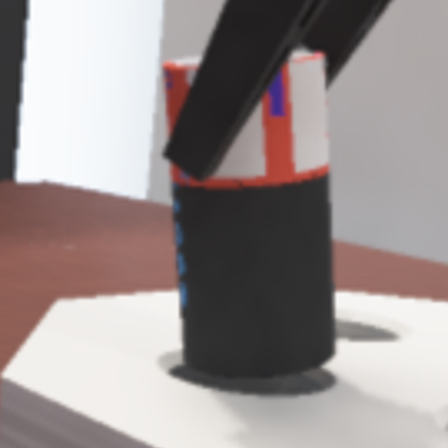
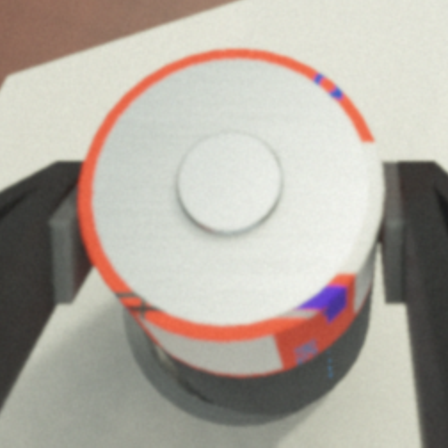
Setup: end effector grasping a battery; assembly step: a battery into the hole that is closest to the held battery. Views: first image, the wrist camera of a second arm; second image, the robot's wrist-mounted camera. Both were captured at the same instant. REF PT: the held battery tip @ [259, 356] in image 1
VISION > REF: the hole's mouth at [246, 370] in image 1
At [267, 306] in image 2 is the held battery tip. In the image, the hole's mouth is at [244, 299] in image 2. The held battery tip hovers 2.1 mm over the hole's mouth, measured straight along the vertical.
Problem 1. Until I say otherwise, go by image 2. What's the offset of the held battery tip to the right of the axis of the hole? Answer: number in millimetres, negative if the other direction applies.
3
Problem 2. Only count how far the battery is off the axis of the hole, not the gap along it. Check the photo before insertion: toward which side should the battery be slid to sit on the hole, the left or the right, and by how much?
The left, 3 mm
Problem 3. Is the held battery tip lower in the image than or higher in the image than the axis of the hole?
lower
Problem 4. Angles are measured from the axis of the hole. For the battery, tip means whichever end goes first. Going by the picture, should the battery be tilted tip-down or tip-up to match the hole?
tip-up
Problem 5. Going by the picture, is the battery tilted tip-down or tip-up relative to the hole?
tip-down
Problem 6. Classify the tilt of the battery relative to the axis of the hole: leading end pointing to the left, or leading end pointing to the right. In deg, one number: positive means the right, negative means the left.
6
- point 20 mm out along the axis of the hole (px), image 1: [259, 252]
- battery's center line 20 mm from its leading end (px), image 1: [253, 239]
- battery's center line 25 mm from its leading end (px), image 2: [252, 257]
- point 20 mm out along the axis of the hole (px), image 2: [248, 283]
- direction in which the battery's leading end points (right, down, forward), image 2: [0.00, 0.43, 0.90]
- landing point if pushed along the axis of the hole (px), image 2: [266, 307]
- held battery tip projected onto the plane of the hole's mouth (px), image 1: [258, 368]
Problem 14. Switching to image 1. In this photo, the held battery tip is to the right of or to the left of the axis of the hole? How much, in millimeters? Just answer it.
2 mm right
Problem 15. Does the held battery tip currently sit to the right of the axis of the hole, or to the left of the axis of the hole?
right
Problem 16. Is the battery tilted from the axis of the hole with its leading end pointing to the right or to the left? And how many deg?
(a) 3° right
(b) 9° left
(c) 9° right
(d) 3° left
c
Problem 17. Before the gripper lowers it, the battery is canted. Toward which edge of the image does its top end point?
Left
